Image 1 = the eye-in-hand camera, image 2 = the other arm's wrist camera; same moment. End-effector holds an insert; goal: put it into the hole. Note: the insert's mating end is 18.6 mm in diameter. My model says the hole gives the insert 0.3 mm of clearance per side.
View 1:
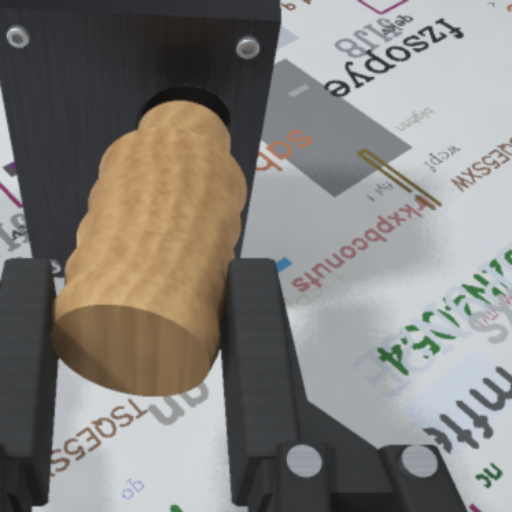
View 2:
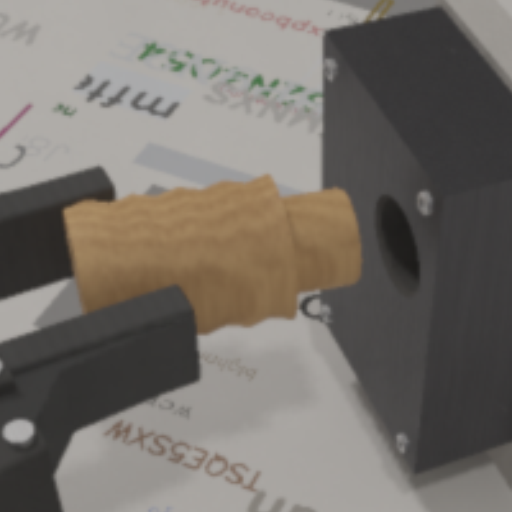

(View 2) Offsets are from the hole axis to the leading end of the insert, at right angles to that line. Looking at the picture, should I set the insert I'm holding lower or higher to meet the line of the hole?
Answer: lower

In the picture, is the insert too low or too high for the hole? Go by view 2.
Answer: It's too high in the picture.

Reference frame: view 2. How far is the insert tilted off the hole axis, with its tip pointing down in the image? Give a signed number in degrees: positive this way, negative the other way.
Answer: 5

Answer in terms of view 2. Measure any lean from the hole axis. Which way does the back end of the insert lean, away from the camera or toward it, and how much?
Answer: Away from the camera, 5 degrees.

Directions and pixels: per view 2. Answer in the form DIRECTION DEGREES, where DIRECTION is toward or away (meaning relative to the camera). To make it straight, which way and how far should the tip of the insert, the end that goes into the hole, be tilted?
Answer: away 5

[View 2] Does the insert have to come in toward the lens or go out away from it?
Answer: out

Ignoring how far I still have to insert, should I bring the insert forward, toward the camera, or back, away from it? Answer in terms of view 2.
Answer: I should bring it back.
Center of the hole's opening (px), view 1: (185, 126)
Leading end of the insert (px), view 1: (184, 138)
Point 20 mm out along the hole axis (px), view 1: (180, 194)
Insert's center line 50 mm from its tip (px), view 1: (131, 346)
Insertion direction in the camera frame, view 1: [0.08, -0.82, 0.56]
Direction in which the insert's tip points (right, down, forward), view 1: [0.20, -0.81, 0.56]
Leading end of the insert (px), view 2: (348, 236)
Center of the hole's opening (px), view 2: (397, 246)
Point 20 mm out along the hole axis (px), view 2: (304, 272)
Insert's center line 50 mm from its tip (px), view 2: (86, 279)
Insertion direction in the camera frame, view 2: [0.90, -0.30, 0.32]
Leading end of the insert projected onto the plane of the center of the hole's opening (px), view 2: (398, 222)
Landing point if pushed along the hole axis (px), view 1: (186, 102)

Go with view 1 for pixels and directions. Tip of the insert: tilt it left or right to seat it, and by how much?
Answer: Left by 7°

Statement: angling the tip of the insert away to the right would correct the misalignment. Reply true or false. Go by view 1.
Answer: false
